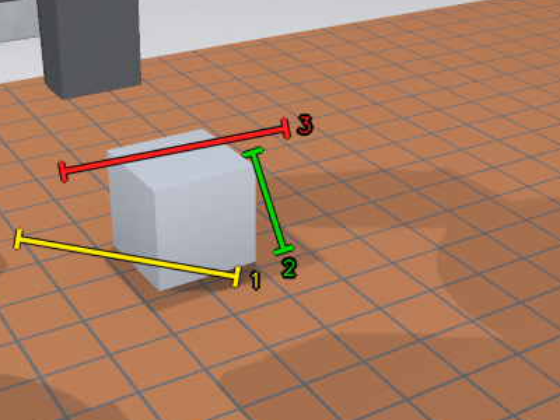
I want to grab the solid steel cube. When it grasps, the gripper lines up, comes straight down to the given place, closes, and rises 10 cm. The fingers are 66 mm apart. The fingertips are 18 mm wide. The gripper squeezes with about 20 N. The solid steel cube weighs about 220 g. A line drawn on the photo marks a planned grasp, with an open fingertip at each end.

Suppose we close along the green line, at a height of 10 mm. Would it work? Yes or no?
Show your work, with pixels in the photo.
Open fingertips: (252, 152) and (283, 250)
Way in: clear.
The fingers overlap it by 20 mm from their tips.
They meet a corner or a slope.
That's too steep for friction to hold.
Answer: No
